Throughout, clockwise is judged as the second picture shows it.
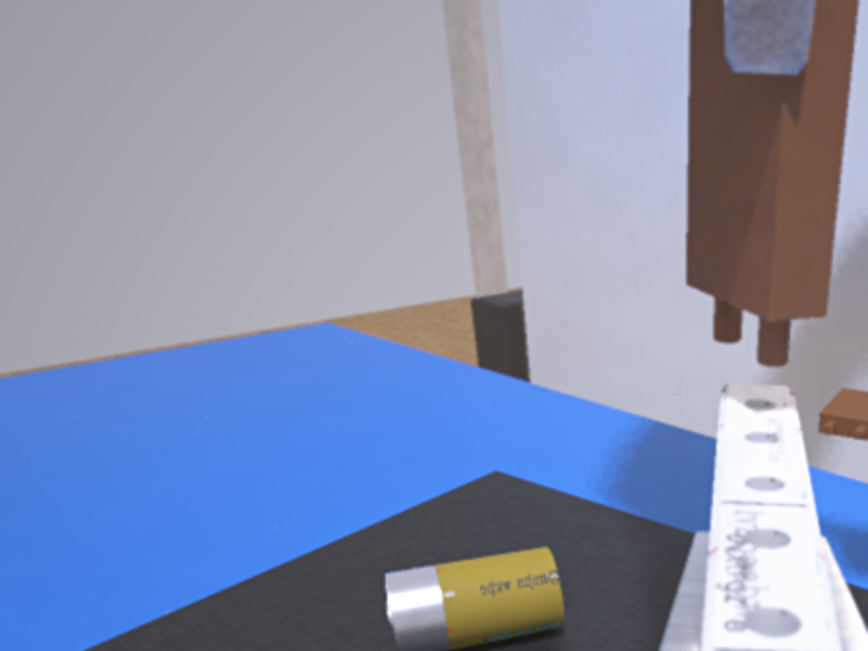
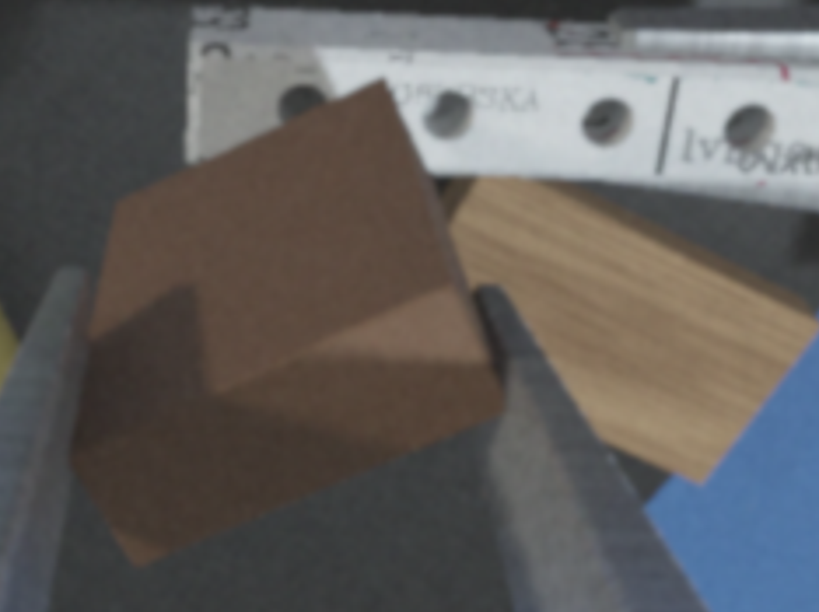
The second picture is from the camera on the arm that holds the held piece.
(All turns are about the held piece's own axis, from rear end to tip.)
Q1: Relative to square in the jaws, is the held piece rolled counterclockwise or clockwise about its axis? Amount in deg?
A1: 29° counterclockwise
